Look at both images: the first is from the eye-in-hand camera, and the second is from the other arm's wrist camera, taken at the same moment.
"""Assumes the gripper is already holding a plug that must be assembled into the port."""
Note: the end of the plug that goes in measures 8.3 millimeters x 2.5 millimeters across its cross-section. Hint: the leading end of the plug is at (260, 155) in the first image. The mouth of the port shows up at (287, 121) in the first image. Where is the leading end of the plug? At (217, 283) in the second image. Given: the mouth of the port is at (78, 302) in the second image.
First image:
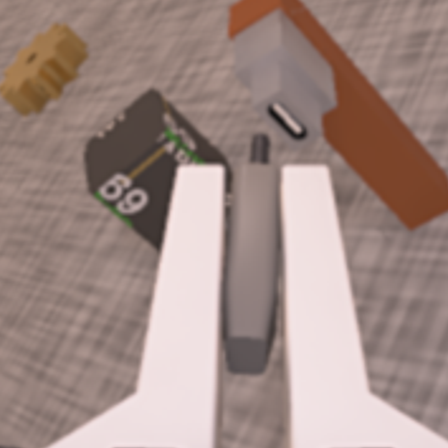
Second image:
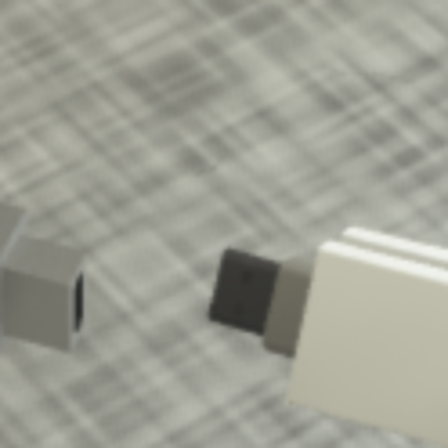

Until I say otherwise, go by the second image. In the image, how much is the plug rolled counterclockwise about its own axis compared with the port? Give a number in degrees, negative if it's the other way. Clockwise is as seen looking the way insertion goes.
-37
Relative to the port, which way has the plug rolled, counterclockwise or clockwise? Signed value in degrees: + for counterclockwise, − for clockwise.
-37
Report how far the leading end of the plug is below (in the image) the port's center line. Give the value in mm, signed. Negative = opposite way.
-5.9
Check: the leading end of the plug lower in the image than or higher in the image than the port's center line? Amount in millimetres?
higher, 5.9 mm
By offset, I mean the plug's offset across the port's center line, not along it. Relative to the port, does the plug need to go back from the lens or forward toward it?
Back from the lens, 5.7 mm.
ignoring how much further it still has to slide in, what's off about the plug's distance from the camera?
it's too close
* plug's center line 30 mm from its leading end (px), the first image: (247, 335)
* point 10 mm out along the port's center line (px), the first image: (290, 165)
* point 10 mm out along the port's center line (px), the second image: (163, 325)
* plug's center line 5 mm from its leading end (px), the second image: (260, 296)
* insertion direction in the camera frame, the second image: [-0.95, -0.23, 0.19]
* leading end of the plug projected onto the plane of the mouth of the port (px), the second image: (80, 247)
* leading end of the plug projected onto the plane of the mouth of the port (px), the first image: (259, 85)
